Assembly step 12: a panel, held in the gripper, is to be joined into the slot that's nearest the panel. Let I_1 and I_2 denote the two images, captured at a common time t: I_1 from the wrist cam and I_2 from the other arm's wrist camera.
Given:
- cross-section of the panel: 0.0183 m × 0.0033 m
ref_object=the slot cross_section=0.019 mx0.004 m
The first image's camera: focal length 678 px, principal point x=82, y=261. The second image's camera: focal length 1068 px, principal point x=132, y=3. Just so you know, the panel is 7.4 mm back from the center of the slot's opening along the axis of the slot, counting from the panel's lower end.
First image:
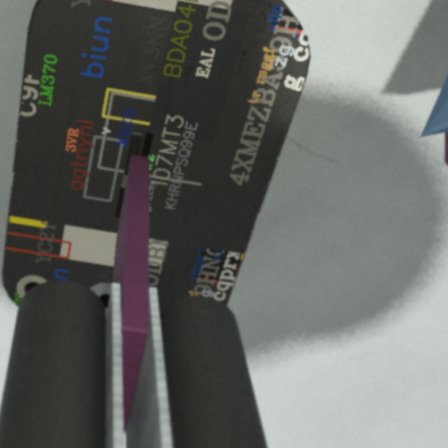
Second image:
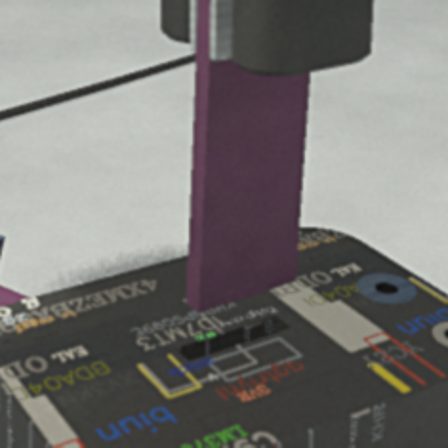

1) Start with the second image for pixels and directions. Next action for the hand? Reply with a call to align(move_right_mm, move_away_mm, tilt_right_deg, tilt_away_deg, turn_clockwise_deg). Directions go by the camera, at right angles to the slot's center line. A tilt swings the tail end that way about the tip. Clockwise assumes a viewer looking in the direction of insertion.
align(-1.0, -0.6, -1, 1, 2)

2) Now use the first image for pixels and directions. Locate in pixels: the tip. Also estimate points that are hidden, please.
x=132, y=200

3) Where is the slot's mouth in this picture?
x=133, y=176

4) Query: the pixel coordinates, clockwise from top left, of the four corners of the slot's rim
x=132, y=130, x=154, y=133, x=134, y=220, x=114, y=216

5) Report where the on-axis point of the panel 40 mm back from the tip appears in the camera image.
x=124, y=340

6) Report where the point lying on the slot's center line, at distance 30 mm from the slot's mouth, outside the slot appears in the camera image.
x=134, y=263

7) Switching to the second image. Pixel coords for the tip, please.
x=242, y=292

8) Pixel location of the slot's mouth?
x=233, y=337

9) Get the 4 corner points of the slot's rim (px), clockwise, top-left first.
x=174, y=348, x=276, y=315, x=291, y=327, x=188, y=361

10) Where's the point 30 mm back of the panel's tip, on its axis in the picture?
x=252, y=109

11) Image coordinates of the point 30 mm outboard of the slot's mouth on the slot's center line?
x=240, y=155

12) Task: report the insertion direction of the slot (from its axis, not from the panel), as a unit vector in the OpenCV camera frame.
[-0.01, 0.97, 0.26]

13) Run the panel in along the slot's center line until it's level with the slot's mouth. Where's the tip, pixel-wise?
x=240, y=335

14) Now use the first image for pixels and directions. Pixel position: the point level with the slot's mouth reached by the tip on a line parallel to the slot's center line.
x=132, y=182
